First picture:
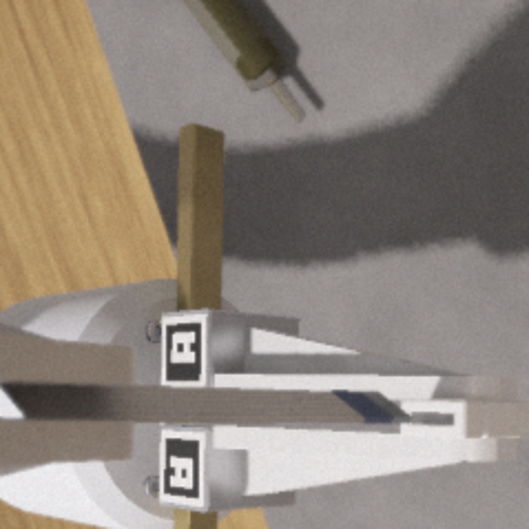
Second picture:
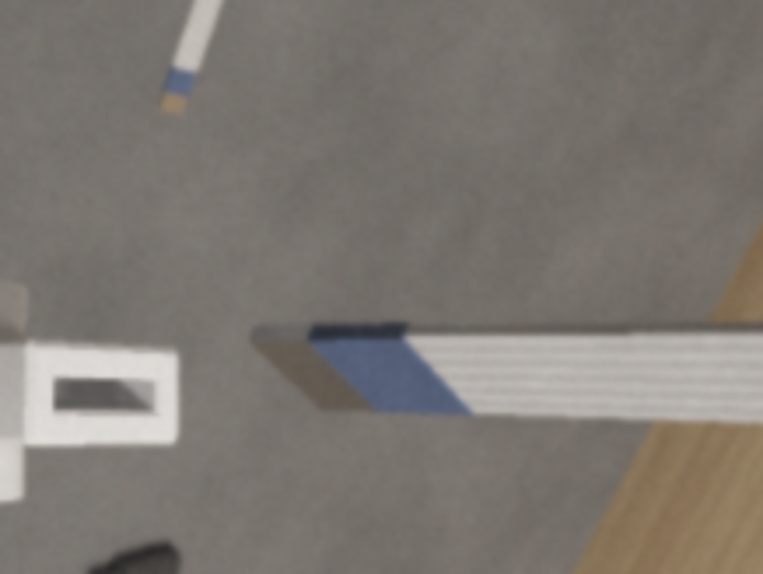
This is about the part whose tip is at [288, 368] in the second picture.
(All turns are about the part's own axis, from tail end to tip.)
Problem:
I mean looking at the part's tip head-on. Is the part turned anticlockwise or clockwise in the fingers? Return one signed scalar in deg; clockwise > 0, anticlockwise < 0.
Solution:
-29.7
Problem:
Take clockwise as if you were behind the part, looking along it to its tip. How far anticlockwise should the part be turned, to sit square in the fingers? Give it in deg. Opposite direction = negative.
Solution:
29.7
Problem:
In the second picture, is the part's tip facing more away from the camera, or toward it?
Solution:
Away
